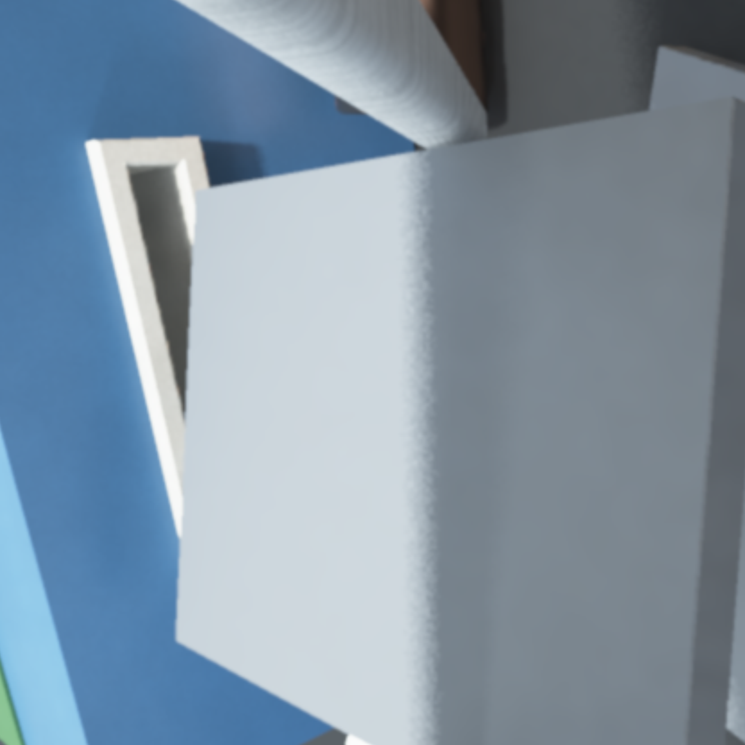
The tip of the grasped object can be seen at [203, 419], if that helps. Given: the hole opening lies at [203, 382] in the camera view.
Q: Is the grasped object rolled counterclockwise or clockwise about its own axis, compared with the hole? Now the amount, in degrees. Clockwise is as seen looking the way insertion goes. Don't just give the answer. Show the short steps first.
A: Across its tip, its midline runs from [194, 637] to [213, 194]
Matched to the hole, that would run from [249, 623] to [152, 190]
So it's rolled about 15° clockwise
=> clockwise, 15°
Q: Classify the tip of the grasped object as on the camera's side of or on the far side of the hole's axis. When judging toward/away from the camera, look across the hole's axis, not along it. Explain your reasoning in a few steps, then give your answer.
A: Tip at [203, 419], hole at [203, 382]
Gap along the axis ≈ 13.8 mm
Pushed straight in, it lands at [163, 411]
Its miss has a component of 34.7 px towards the camera
Scale that way ≈ 6.84 px/mm
Offset = 34.7 / 6.84 = 5.1 mm
=> camera's side
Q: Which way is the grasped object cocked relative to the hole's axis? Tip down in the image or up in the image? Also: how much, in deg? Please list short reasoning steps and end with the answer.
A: Tip at [203, 419]
50 mm back along its center line: [405, 454]
If it were straight, that would be at [405, 454]
The difference has a component of 0.0 px up in the image
At about 9.38 px/mm, that's 0.0 / 9.38 = 0.0 mm
Its back end leans asin(0.0 / 50) = 0° that way
=> 0°
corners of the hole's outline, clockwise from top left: [128, 165], [181, 162], [269, 570], [224, 586]
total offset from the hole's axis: 7.3 mm
